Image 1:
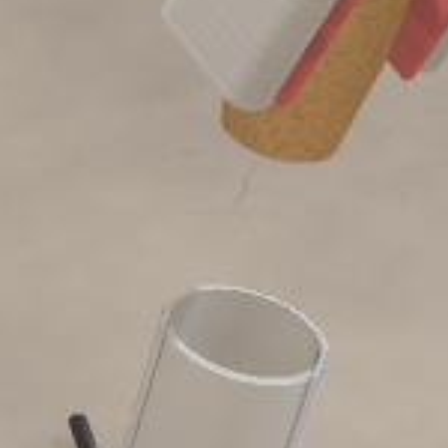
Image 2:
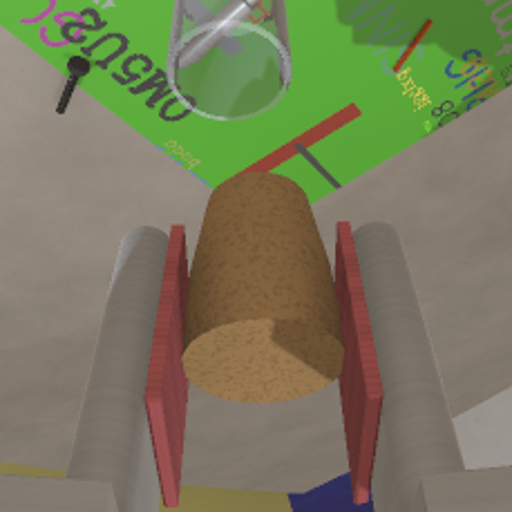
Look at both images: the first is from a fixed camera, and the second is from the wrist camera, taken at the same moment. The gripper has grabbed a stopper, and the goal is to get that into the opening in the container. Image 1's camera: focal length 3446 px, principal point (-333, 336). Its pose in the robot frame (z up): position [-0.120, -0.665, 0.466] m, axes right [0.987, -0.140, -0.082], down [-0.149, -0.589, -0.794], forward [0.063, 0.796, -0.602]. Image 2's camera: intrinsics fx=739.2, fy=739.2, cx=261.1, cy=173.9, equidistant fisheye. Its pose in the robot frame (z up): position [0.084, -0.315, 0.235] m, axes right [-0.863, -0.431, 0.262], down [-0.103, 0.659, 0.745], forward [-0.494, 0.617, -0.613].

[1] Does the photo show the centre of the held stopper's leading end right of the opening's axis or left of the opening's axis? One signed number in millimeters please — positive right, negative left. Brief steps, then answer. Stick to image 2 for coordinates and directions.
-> Leading end at (258, 207), opening at (229, 74)
Gap along the axis ≈ 39.6 mm
Pushed straight in, it lands at (253, 79)
Its miss has a component of 24.1 px right
Scale that way ≈ 4.42 px/mm
Offset = 24.1 / 4.42 = 5.5 mm
=> 5.5
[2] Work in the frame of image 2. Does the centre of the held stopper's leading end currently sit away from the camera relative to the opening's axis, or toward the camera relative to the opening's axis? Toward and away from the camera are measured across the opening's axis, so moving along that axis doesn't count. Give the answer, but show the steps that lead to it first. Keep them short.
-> Image 2: leading end at (258, 207), opening at (229, 74)
Image 1: leading end at (279, 130), opening at (245, 332)
Let g be the gap along the axis, d the offset away from image 2's camera, and s the offset to the right in image 2
s ≈ 5.4 mm
In image 2 it looks 25.0 mm out along the axis: 0.6 g + 0.8 d - 0.02 s = 25.0
In image 1 it looks 32.1 mm out along the axis: 0.85 g + 0.33 d - 0.41 s = 32.1
Solving: g = 39.8 mm, d = 1.6 mm
=> Away
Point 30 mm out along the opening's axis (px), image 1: (294, 180)
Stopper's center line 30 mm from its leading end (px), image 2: (263, 343)
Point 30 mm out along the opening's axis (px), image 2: (228, 166)
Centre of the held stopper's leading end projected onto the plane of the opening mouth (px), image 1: (214, 333)
